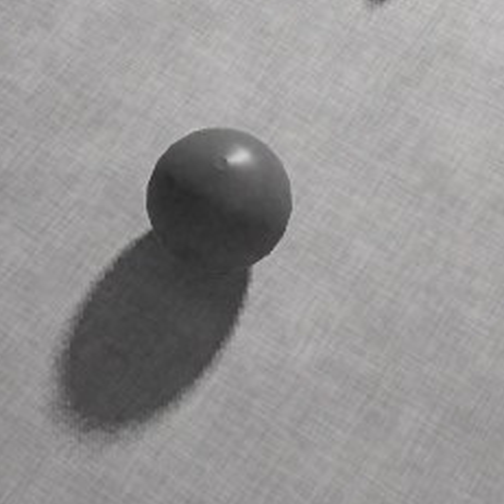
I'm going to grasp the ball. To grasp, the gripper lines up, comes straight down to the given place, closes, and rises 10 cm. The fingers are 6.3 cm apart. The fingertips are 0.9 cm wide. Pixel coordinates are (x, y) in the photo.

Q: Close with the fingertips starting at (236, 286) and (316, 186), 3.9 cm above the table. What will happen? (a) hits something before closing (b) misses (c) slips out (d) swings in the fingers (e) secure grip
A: c
